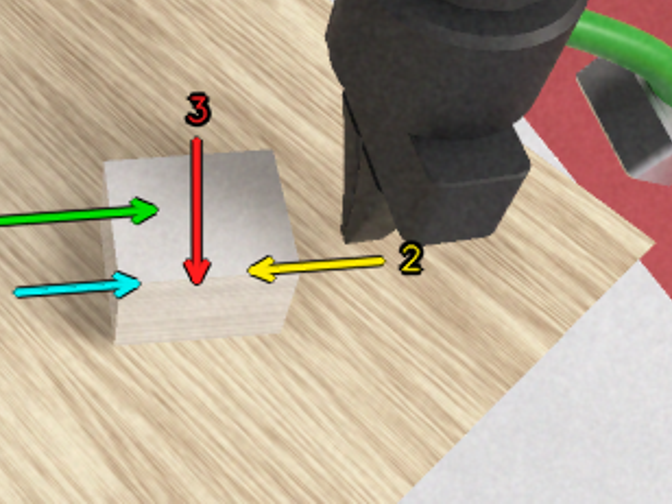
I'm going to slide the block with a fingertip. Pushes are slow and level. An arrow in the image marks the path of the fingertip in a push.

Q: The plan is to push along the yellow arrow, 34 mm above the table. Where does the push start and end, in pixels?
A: From (381, 261) to (253, 270)

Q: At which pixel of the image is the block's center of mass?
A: (193, 248)

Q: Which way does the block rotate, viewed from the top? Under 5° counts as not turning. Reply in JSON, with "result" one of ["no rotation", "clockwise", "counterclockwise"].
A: {"result": "clockwise"}
